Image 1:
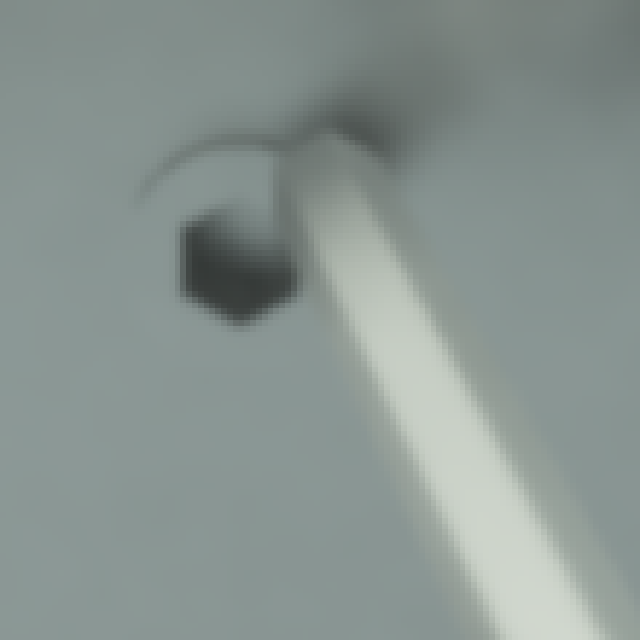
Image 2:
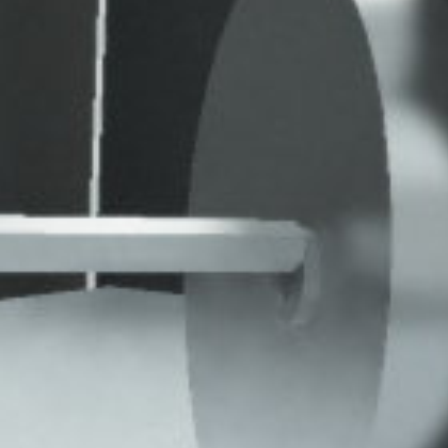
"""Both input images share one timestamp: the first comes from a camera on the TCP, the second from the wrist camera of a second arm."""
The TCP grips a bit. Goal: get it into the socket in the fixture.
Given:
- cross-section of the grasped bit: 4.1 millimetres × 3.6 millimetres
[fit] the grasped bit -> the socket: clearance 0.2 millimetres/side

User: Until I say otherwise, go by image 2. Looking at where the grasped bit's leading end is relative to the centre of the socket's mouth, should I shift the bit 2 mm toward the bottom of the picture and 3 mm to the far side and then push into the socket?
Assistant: Not yet. Tilt the bit's back end 12° to the far side, pivoting on its tip. Then make that move, and push it straight in.
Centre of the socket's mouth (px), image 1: (239, 261)
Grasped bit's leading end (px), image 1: (326, 187)
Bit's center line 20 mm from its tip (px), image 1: (413, 357)
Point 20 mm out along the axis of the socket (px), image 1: (173, 439)
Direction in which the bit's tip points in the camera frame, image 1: [-0.21, -0.13, 0.97]
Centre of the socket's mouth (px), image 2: (287, 275)
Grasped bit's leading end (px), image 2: (295, 245)
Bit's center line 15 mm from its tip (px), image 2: (128, 245)
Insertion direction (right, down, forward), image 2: [0.96, 0.00, 0.28]
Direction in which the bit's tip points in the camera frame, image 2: [0.88, -0.04, 0.47]
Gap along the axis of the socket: 0 mm
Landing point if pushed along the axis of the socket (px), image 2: (301, 246)
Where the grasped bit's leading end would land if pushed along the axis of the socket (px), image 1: (327, 184)
